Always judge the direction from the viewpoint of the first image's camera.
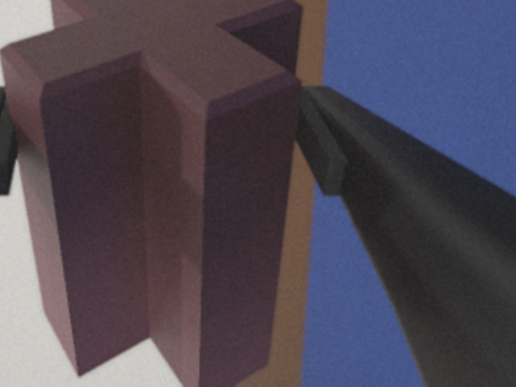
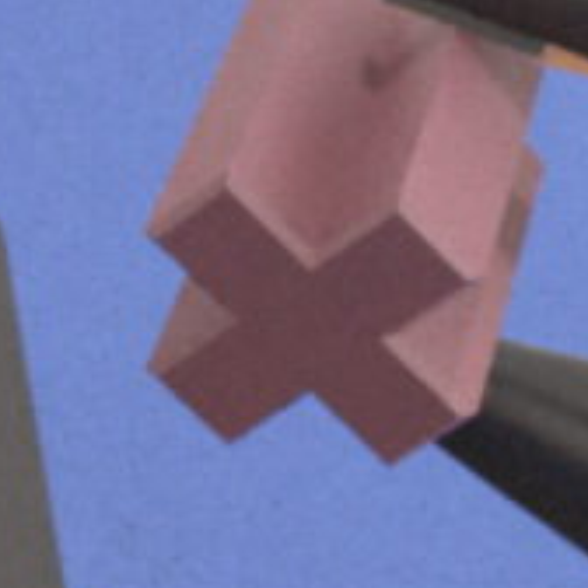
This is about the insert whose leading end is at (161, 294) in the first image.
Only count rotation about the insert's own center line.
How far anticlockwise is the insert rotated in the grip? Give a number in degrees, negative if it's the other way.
28
